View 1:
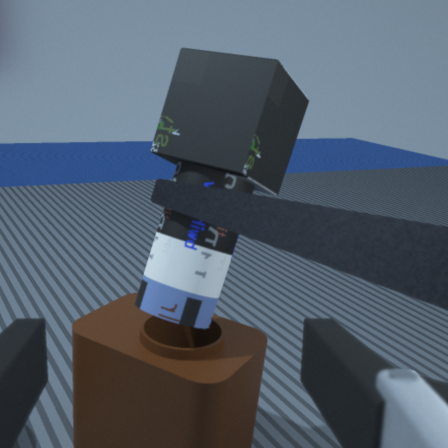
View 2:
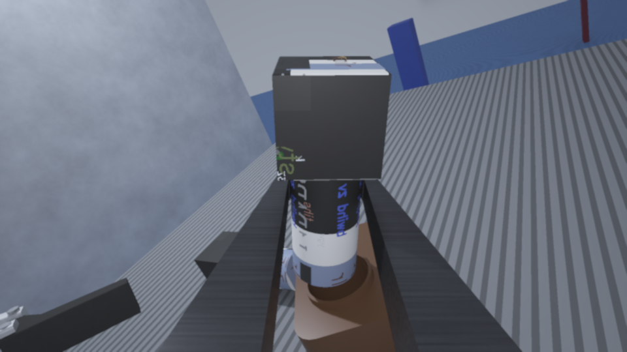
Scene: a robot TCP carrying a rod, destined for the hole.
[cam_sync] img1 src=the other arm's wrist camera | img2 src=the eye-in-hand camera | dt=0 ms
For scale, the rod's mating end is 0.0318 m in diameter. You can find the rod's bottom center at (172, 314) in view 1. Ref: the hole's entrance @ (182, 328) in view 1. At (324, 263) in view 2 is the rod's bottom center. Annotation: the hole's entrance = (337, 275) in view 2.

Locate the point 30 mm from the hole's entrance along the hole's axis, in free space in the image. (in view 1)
(188, 261)
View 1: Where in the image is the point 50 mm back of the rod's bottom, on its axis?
(209, 195)
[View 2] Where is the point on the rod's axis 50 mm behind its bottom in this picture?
(325, 176)
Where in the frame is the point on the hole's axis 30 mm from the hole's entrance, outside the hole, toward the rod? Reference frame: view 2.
(316, 229)
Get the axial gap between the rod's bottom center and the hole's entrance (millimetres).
7.0 mm
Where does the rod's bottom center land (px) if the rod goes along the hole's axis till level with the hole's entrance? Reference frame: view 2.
(329, 273)
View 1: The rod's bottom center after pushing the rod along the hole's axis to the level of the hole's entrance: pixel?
(170, 330)
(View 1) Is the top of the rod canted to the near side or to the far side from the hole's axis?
Far side
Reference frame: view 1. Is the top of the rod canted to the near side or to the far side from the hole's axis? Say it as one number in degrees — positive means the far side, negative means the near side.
17
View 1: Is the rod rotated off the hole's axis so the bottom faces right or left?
Left
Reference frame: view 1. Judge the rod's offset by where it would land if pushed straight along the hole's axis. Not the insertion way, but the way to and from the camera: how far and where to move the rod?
2.1 mm farther from the camera
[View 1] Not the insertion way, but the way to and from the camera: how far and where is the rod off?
2.1 mm too close to the camera
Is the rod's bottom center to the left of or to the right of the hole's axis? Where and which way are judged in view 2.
Left
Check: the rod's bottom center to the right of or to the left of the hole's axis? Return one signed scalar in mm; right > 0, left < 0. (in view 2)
-3.5
